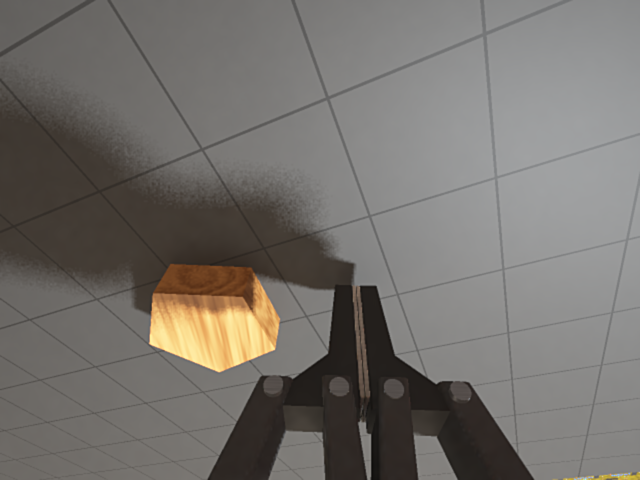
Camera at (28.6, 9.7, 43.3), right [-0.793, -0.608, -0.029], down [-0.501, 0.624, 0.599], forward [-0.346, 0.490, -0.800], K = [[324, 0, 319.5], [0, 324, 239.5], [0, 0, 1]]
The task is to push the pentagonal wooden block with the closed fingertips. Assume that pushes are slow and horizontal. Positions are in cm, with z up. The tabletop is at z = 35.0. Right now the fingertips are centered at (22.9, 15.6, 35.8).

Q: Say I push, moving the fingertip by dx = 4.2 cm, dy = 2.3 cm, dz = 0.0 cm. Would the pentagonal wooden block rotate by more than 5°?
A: Yes
